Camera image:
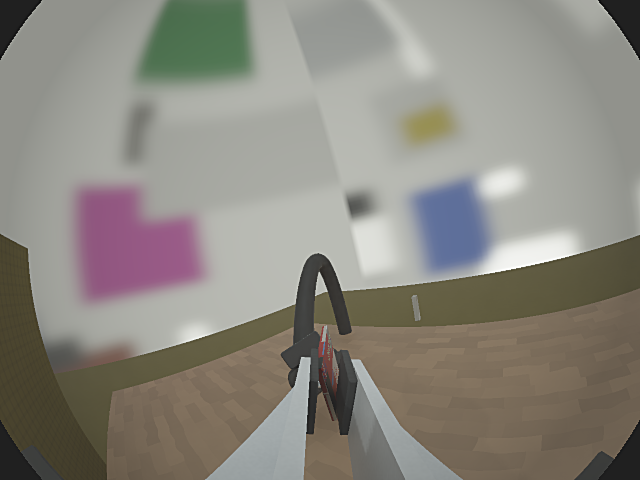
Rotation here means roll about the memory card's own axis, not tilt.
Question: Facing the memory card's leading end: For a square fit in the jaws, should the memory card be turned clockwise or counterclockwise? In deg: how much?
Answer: Counterclockwise, 18 degrees
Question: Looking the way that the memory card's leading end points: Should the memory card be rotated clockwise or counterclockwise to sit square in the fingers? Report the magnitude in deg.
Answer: Clockwise, 18 degrees
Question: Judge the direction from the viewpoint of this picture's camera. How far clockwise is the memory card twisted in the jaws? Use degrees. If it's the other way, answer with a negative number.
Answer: -18
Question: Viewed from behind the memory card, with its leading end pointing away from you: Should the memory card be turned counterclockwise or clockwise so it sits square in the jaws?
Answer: Clockwise
